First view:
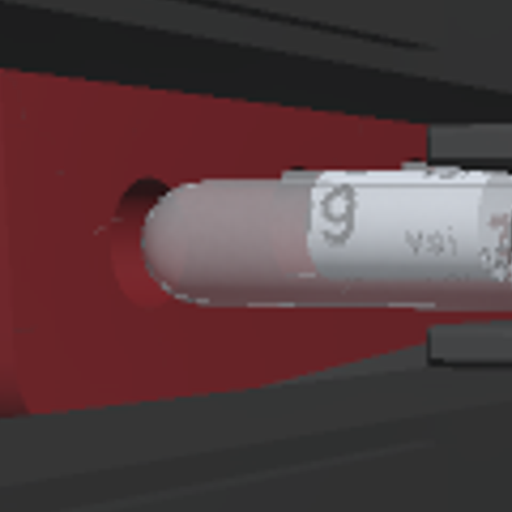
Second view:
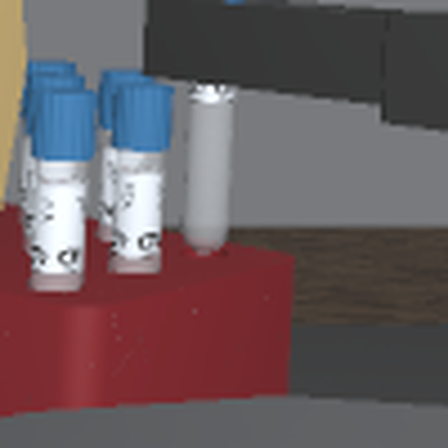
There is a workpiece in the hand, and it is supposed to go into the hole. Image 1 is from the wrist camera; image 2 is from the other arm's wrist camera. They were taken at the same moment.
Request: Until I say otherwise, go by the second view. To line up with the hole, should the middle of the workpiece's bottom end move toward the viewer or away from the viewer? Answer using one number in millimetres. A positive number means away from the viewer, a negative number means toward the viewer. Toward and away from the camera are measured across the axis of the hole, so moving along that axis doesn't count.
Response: -0.1

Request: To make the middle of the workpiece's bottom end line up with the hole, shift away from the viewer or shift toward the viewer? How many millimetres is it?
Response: 0.1 mm toward

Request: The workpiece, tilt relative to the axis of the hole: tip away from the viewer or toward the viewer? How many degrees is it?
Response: 0 deg

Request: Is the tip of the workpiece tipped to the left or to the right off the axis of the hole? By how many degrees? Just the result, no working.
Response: 0 deg
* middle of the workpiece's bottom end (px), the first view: (152, 243)
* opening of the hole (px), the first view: (149, 243)
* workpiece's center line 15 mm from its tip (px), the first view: (344, 244)
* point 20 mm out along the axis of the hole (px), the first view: (406, 244)
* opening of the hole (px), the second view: (203, 253)
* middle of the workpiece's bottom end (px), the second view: (203, 252)
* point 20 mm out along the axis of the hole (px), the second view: (209, 149)
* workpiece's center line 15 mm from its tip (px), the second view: (207, 174)
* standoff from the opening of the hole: 0.2 mm
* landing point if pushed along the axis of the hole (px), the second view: (203, 253)
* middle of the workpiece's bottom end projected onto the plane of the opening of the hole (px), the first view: (150, 243)
